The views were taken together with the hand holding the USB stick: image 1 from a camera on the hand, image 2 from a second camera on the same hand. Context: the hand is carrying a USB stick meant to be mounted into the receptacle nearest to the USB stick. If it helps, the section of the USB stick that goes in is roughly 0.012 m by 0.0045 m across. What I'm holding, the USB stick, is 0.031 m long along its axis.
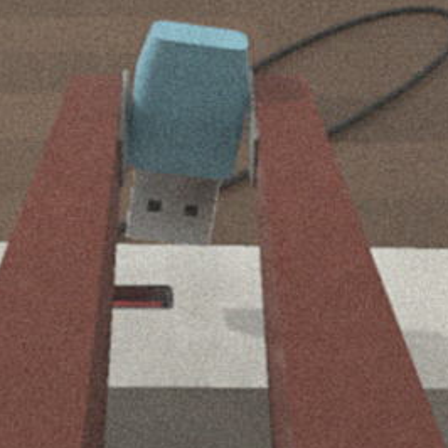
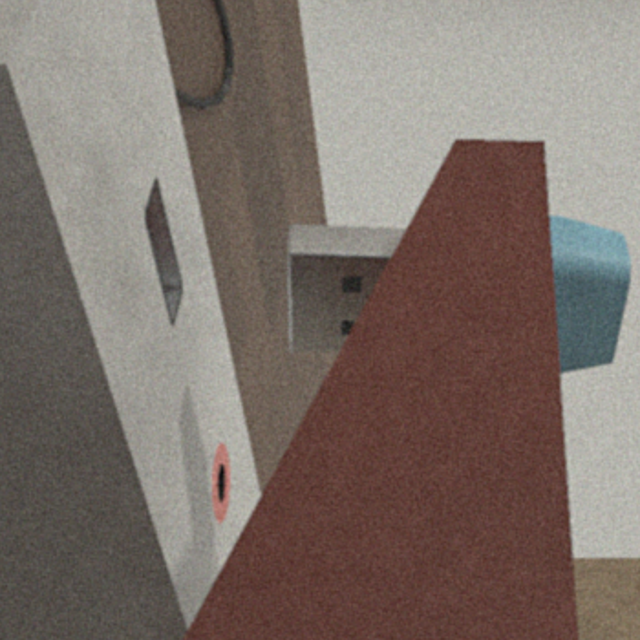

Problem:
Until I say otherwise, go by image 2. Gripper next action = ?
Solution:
Swing the USB stick's tail end 7° to the near side, pivoting on its leading end. Turn it 3° counterclockwise, as seen from its tail end. Move the USB stick 3.0 mm toward the top of the picture and 4.6 mm to the near side. Then push it straight in.
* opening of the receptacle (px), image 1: (128, 296)
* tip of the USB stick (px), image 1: (167, 235)
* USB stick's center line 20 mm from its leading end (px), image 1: (187, 110)
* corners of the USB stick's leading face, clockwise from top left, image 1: (126, 222), (207, 232), (208, 248), (125, 237)
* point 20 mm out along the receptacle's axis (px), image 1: (132, 182)
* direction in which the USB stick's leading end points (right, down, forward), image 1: [-0.15, 0.90, 0.41]
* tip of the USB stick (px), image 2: (289, 289)
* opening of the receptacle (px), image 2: (164, 254)
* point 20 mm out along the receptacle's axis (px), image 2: (391, 257)
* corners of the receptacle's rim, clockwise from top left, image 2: (156, 181), (181, 288), (172, 323), (145, 216)
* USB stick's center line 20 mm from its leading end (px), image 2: (502, 296)
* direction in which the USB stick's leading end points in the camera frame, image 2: [-0.98, -0.02, -0.20]
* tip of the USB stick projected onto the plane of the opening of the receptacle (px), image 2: (178, 287)
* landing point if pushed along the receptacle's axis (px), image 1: (164, 290)
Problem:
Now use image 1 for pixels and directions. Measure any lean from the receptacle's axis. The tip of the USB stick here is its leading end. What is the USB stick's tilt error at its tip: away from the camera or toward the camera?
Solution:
The tip is off by 5° toward the camera.
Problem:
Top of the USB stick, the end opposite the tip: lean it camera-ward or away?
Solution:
Camera-ward
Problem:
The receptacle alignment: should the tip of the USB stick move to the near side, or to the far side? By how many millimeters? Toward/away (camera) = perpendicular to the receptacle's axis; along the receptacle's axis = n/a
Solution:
1.7 mm to the near side
